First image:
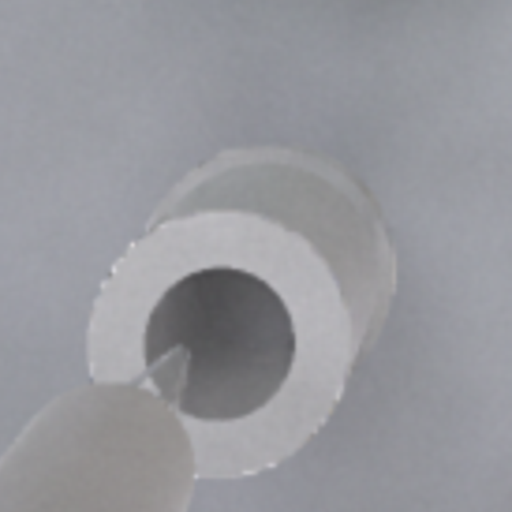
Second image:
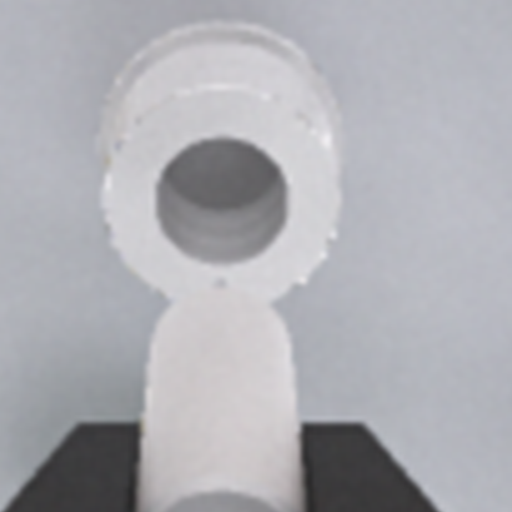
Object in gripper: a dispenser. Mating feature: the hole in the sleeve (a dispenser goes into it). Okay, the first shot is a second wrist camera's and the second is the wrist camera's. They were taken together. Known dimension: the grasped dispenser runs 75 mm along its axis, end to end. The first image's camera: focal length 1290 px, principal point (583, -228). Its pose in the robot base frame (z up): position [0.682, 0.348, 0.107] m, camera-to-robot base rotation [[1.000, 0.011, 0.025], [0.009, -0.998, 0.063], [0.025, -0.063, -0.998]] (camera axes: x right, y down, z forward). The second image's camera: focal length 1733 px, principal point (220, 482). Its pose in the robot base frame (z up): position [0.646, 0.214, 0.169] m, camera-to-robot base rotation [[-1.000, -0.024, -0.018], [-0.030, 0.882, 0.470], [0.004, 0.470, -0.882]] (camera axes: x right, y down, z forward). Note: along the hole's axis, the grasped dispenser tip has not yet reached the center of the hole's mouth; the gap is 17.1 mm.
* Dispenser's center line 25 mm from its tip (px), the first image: (100, 479)
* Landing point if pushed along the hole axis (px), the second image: (220, 239)
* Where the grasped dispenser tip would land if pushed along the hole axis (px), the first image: (221, 299)
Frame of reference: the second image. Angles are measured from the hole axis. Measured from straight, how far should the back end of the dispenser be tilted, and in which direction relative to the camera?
3°, away from the camera
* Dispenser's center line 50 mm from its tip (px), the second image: (220, 446)
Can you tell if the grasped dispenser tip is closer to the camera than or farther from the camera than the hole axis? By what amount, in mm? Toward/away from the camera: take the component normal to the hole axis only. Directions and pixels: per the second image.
Farther, 5.2 mm
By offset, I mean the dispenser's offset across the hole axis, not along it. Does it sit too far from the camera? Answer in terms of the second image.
Yes.
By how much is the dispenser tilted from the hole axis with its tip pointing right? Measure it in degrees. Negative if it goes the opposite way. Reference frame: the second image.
0
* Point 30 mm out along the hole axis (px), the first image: (140, 461)
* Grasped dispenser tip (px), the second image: (220, 285)
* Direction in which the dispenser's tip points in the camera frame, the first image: [-0.03, 0.02, 1.00]
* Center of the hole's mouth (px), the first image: (219, 344)
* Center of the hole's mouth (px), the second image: (222, 202)
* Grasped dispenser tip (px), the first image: (180, 354)
